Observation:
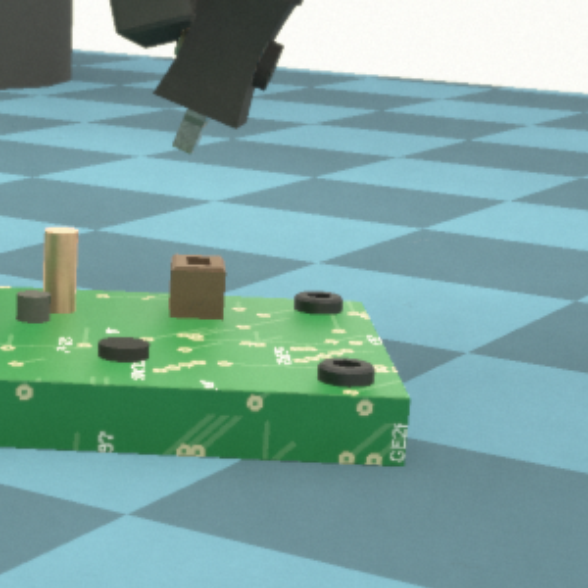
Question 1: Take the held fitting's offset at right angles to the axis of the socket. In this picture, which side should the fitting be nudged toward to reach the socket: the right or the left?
It should be nudged toward the right.
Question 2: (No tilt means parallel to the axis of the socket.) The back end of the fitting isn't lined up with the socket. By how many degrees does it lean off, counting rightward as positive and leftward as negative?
+20°
